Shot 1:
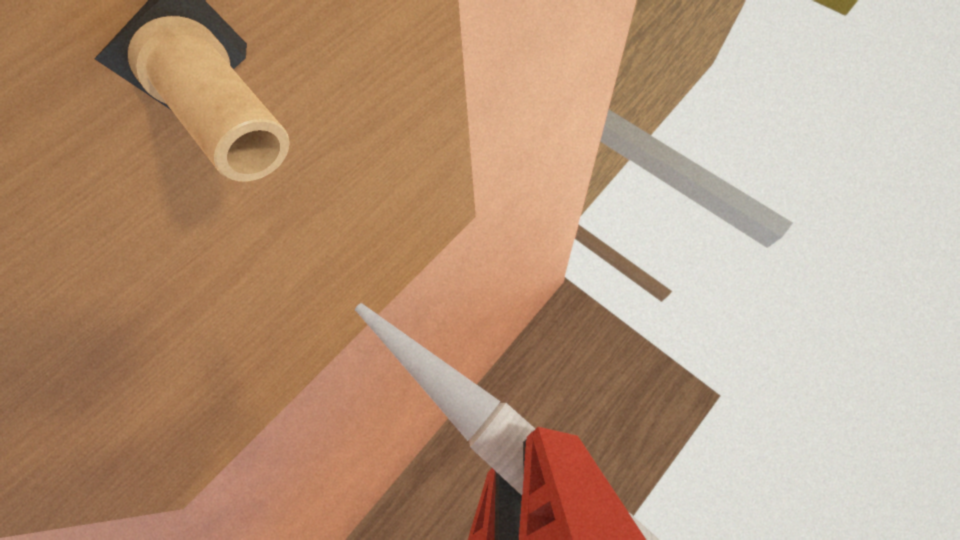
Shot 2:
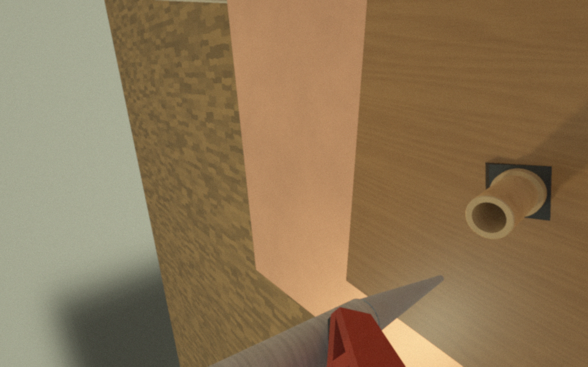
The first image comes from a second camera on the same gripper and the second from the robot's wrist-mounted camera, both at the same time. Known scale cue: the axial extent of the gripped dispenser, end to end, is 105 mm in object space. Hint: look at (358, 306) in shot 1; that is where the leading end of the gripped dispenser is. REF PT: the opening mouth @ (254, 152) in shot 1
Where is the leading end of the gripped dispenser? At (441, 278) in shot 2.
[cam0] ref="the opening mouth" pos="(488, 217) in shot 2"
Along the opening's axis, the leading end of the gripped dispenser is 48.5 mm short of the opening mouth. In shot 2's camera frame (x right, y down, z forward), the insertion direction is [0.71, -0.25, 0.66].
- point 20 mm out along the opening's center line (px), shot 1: (300, 208)
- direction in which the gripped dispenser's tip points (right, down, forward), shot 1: [-0.76, -0.63, 0.18]
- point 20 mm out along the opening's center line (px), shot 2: (468, 235)
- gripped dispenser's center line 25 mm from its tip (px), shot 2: (387, 306)
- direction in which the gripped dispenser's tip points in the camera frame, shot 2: [0.80, -0.15, 0.58]
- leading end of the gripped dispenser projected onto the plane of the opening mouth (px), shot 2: (496, 225)
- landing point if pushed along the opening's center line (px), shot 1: (237, 154)

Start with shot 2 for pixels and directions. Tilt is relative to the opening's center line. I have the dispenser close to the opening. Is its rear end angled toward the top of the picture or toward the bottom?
Top

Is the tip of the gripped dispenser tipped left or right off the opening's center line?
right

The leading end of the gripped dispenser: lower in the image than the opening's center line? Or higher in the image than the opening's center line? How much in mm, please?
2 mm lower

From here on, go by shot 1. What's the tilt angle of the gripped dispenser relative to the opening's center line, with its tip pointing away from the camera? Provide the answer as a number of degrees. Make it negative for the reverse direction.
-4

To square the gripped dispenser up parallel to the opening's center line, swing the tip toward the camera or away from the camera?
away
